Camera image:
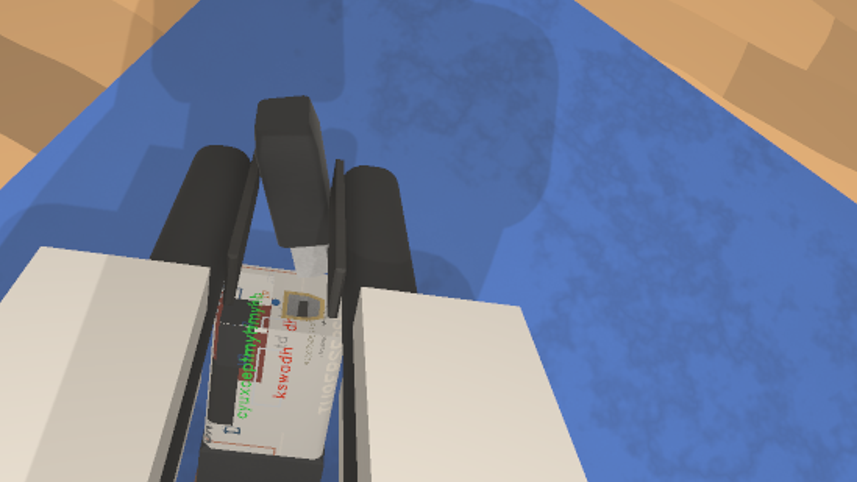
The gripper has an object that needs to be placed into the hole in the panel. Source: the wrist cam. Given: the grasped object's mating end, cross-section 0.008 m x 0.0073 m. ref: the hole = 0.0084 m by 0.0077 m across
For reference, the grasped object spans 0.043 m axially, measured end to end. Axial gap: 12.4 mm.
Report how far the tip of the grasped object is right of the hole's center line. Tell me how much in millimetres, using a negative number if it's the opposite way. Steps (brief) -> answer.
Tip at (314, 264), hole at (303, 306)
Gap along the axis ≈ 12.4 mm
Pushed straight in, it lands at (307, 307)
Its miss has a component of 3.8 px right
Scale that way ≈ 4.21 px/mm
Offset = 3.8 / 4.21 = 0.9 mm
=> 0.9
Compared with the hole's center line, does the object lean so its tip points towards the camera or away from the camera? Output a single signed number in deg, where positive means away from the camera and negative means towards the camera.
17
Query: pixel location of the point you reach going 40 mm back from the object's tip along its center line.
(285, 125)
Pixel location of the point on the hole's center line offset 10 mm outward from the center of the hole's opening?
(309, 271)
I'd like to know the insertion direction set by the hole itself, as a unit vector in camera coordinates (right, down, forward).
[-0.15, 0.88, 0.45]
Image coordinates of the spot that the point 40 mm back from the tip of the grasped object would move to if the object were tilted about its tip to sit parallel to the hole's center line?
(341, 100)
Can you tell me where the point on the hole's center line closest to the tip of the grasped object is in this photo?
(310, 263)
